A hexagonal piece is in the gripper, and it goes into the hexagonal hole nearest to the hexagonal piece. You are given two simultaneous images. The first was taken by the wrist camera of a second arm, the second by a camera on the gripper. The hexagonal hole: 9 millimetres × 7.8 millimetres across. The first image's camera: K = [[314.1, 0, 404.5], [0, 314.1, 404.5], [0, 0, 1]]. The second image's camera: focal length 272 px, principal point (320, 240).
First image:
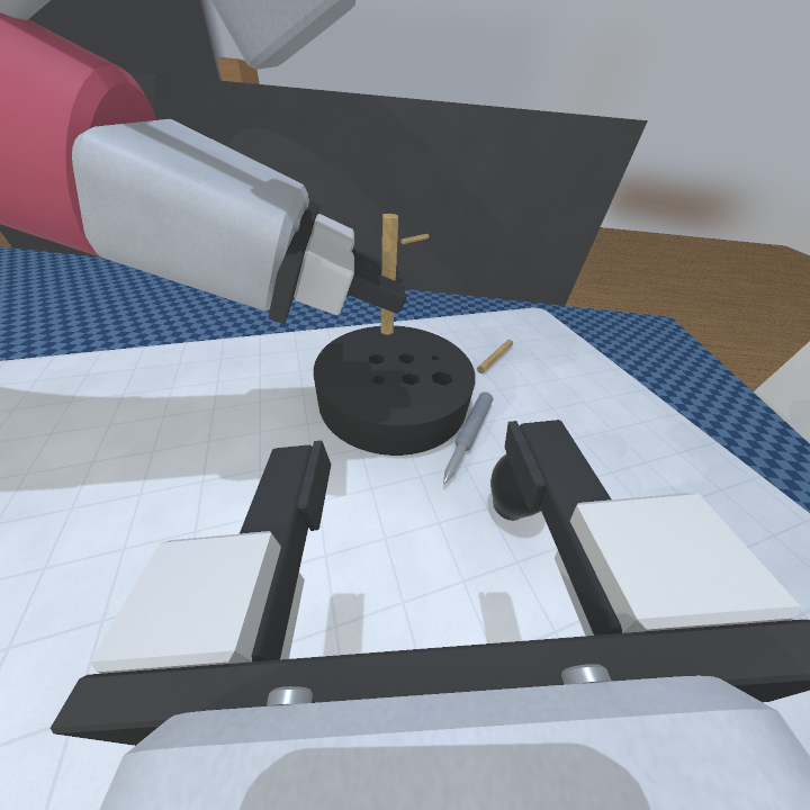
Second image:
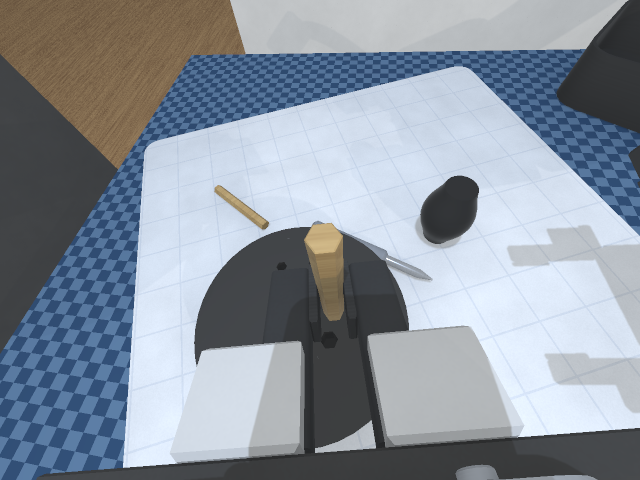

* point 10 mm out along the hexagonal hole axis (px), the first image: (379, 367)
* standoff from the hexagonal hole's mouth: 39 mm
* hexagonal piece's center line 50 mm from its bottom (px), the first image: (389, 235)
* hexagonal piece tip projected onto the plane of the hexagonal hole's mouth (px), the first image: (385, 383)

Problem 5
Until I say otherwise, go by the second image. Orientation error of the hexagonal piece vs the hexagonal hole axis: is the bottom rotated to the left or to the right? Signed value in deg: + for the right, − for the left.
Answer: 0

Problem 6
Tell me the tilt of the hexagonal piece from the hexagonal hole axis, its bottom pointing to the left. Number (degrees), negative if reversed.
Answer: 0

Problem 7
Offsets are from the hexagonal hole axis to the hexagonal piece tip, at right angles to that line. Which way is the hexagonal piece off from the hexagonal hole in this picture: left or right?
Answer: right

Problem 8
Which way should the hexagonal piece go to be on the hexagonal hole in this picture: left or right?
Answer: left
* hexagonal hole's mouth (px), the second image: (329, 339)
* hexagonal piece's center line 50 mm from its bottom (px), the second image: (325, 254)
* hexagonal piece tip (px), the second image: (333, 311)
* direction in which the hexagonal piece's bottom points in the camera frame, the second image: [0.08, 0.48, 0.87]
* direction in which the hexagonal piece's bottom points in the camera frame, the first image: [-0.07, 0.72, 0.69]
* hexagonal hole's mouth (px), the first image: (378, 379)
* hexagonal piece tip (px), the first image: (386, 331)
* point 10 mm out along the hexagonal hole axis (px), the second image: (328, 336)
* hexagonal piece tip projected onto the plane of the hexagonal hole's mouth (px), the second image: (336, 331)

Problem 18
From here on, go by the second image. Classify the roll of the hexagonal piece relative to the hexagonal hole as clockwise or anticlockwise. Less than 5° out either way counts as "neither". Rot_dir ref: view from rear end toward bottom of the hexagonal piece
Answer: neither
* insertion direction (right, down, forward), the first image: [-0.07, 0.72, 0.69]

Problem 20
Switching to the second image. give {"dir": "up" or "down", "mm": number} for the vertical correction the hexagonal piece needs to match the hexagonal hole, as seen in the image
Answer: {"dir": "down", "mm": 4}

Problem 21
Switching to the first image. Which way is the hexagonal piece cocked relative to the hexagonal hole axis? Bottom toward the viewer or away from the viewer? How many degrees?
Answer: 0°

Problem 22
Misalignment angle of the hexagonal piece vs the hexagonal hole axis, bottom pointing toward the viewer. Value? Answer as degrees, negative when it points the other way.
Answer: 0
